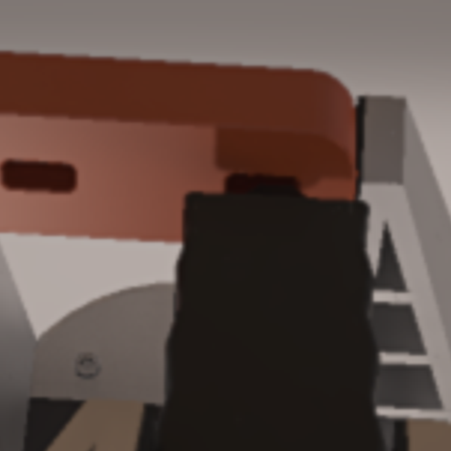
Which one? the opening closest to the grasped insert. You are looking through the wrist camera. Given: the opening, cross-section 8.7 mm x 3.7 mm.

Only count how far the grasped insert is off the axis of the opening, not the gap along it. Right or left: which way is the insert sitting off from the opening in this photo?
right
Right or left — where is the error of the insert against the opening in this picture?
Right
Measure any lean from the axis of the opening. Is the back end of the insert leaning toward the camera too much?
Yes
